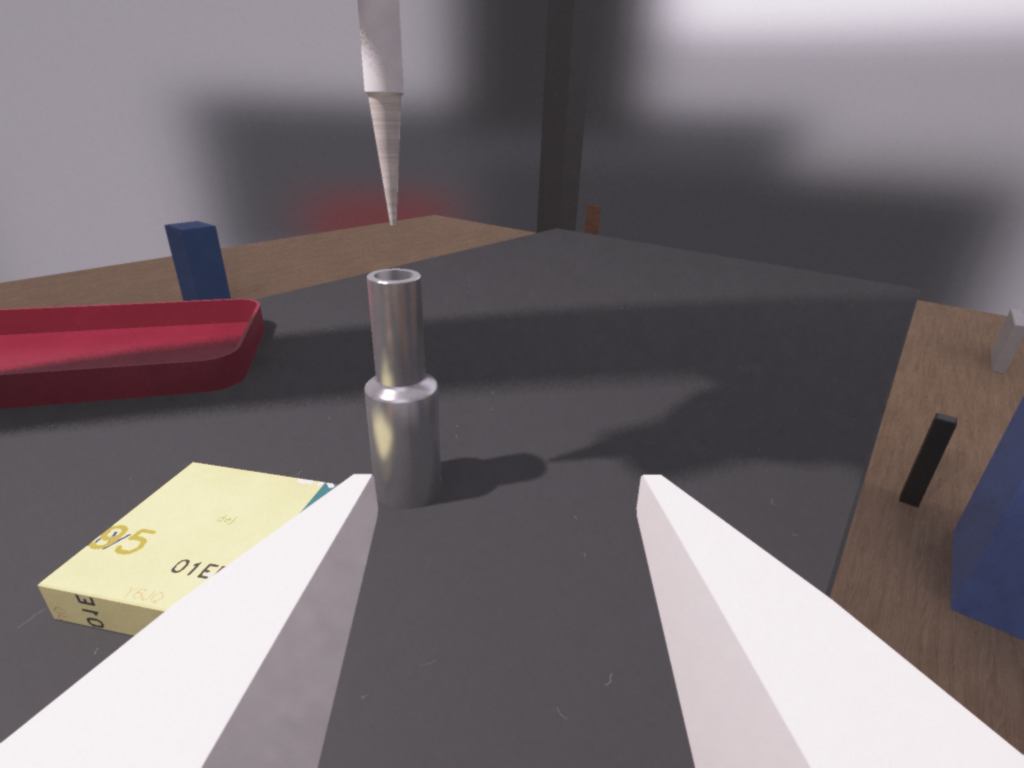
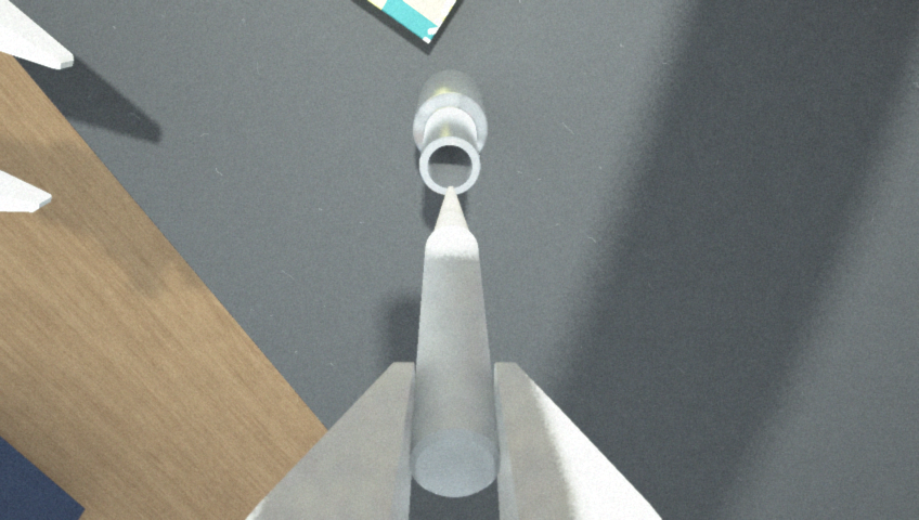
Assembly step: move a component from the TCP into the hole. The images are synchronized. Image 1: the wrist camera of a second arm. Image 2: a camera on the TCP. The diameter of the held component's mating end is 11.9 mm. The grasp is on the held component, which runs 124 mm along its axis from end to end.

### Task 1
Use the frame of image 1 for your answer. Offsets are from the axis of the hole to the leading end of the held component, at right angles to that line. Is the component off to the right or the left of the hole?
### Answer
It's off to the right.

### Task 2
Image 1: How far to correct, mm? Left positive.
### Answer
1.1 mm

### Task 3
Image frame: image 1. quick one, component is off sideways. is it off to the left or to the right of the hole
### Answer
to the right

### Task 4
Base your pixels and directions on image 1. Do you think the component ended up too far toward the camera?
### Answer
No
